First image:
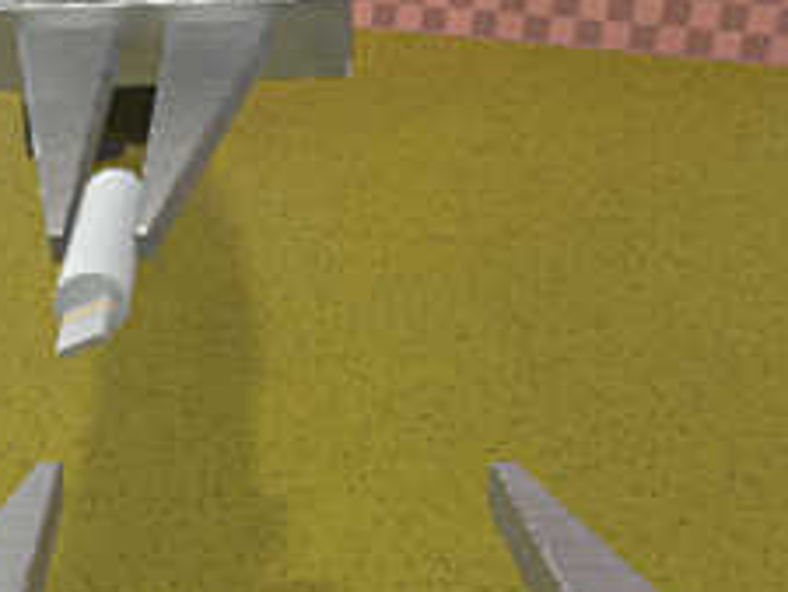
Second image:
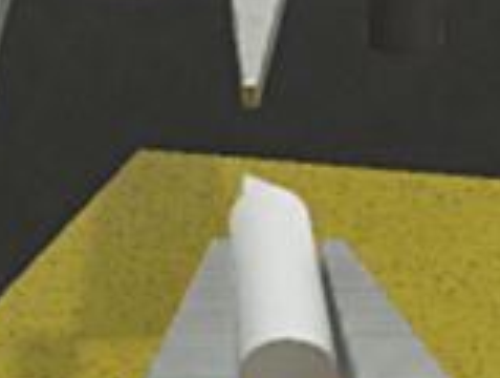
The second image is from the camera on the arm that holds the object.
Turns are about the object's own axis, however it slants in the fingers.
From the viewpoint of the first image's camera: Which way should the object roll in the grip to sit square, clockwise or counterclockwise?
Clockwise

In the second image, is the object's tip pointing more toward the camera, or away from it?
Away

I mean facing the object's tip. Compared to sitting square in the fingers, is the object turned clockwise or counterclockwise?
Counterclockwise

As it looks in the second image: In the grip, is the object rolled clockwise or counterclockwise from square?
Clockwise
